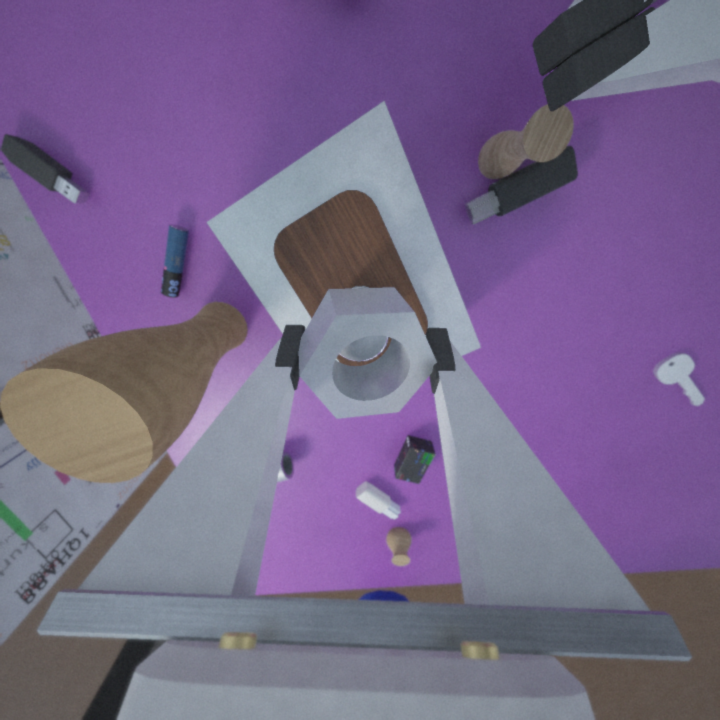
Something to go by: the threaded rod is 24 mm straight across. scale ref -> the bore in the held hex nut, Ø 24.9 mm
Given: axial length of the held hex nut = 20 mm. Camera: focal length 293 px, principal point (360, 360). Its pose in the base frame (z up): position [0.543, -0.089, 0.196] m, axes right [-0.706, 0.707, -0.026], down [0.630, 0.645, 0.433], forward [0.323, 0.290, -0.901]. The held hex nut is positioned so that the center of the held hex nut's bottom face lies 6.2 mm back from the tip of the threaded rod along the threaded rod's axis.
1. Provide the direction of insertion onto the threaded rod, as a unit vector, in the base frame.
[0.00, 0.00, -1.00]

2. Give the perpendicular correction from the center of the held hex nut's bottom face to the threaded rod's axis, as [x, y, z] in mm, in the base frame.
[1.2, 0.5, 0.0]

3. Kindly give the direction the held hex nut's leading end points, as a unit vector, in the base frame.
[0.05, -0.25, -0.97]

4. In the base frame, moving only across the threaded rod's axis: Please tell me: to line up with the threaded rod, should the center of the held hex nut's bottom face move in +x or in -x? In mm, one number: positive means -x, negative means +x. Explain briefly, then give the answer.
Move right ≈ -0.3 mm, along [-0.65, 0.76, 0.00]
Move away from the camera ≈ 1.2 mm, along [0.76, 0.65, 0.00]
x: -0.3 × -0.65 + 1.2 × 0.76 = 1.1 mm
Final answer: -1.1

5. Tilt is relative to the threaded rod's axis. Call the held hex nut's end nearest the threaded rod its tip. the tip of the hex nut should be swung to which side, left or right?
right

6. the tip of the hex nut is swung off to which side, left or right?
left

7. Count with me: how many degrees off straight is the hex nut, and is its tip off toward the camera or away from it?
7 degrees, toward the camera.

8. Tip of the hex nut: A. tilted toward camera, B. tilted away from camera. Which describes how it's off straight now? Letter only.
A

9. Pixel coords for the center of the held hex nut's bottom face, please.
(359, 338)

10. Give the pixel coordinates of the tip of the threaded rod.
(358, 335)

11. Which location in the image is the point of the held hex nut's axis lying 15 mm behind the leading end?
(368, 360)

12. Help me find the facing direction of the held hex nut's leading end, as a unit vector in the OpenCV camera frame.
[-0.19, -0.55, 0.81]

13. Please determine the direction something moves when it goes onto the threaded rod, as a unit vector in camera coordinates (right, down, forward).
[0.03, -0.43, 0.90]

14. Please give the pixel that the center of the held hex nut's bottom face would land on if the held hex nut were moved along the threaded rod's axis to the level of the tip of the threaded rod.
(360, 332)

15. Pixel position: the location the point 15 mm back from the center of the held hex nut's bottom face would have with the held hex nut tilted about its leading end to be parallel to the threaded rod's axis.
(358, 355)

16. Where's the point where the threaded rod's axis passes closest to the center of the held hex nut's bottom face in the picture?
(358, 341)

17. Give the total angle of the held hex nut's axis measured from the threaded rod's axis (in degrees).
15
